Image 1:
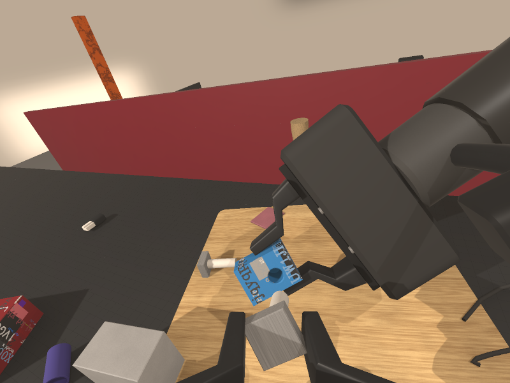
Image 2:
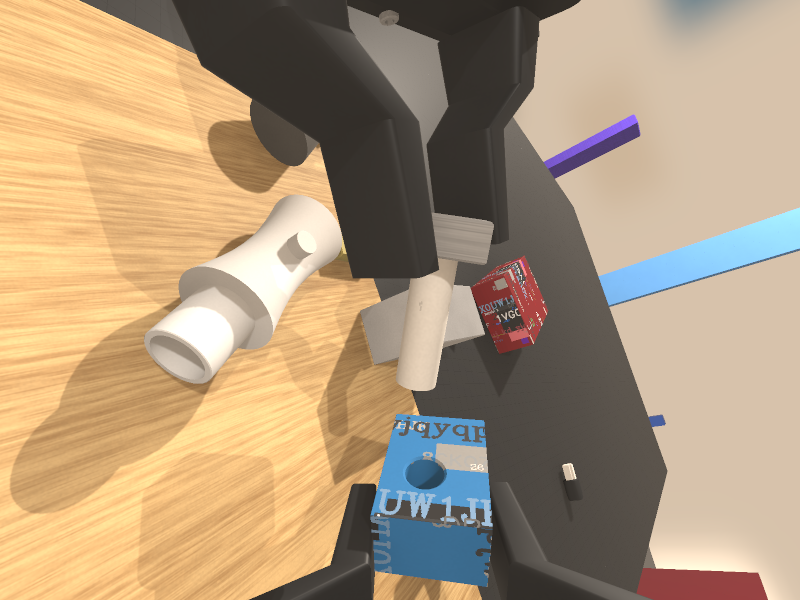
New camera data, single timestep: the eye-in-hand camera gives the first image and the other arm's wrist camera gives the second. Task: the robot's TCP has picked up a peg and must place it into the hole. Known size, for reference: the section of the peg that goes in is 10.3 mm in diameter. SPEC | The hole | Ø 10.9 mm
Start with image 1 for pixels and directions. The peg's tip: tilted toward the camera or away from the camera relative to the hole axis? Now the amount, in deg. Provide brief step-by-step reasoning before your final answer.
Tip at x=280, y=299
30 mm back along its center line: x=275, y=326
If it were straight, that would be at x=287, y=330
The difference has a component of 6.0 px toward the camera
At about 2.0 px/mm, that's 6.0 / 2.0 = 3.0 mm
Its tail end leans asin(3.0 / 30) = 6° that way, so its tip points away from the camera
Answer: away, 6°

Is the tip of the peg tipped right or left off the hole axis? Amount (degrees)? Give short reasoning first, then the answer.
Tip at x=280, y=299
30 mm back along its center line: x=275, y=326
If it were straight, that would be at x=287, y=330
The difference has a component of 10.3 px left
At about 2.1 px/mm, that's 10.3 / 2.1 = 4.9 mm
Its tail end leans asin(4.9 / 30) = 9° that way, so its tip points right
Answer: right, 9°

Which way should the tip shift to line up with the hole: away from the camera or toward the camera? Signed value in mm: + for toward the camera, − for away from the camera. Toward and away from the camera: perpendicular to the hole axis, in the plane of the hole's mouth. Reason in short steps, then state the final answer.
Image 1: tip at x=280, y=299, hole at x=275, y=276
Image 2: tip at x=415, y=381, hole at x=424, y=471
Let g be the gap along the axis, d the offset away from image 1's camera, and s the offset to the right in image 1
s ≈ -0.7 mm
In image 1 it looks 13.5 mm out along the axis: 0.39 g + 0.92 d = 13.5
In image 2 it looks 21.2 mm out along the axis: 0.71 g + 0.25 d - 0.66 s = 21.2
Solving: g = 28.3 mm, d = 2.7 mm
Answer: 2.7
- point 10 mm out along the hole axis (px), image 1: x=277, y=281
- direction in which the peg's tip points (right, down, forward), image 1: [0.17, -0.02, 0.98]
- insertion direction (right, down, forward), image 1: [-0.01, -0.08, 1.00]
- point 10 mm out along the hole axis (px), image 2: x=424, y=443
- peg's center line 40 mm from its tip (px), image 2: x=441, y=221
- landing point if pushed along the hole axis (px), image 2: x=416, y=467
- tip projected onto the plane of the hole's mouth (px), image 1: x=275, y=279

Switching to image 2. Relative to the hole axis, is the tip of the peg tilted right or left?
left

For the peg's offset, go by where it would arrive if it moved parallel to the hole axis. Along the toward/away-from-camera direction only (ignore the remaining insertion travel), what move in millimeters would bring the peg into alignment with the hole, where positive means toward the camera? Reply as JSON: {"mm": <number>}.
{"mm": 1.7}

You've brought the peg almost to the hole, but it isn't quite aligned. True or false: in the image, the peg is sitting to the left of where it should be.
True

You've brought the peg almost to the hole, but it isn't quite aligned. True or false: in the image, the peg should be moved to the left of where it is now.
False
